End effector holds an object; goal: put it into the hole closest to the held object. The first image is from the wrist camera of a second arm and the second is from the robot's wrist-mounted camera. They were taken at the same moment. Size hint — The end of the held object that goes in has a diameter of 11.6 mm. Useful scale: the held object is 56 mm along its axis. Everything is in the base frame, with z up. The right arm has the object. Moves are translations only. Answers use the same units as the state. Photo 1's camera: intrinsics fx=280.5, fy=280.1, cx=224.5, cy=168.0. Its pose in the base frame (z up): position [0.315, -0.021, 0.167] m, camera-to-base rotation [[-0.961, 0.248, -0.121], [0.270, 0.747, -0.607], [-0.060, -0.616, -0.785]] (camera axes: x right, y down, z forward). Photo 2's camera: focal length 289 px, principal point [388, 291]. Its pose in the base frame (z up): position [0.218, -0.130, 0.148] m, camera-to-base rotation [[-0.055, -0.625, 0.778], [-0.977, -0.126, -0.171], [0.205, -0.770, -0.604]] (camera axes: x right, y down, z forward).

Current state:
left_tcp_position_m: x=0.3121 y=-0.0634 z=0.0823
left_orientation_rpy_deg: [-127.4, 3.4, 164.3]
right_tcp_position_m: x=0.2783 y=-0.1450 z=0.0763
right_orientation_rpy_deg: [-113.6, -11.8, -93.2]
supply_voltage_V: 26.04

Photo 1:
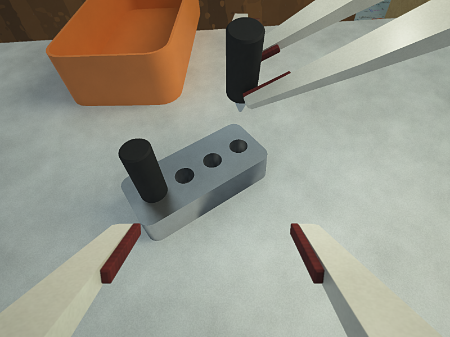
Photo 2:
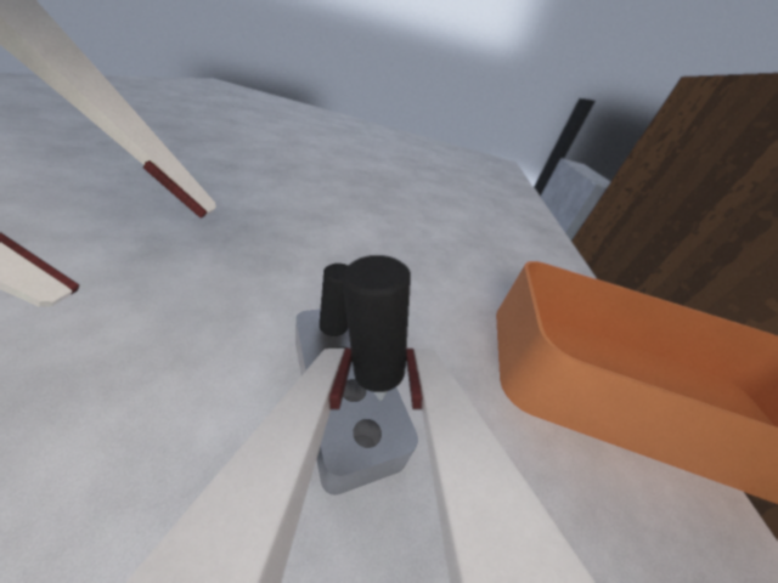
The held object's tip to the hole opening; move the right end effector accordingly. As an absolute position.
x=0.2802 y=-0.1453 z=0.0444
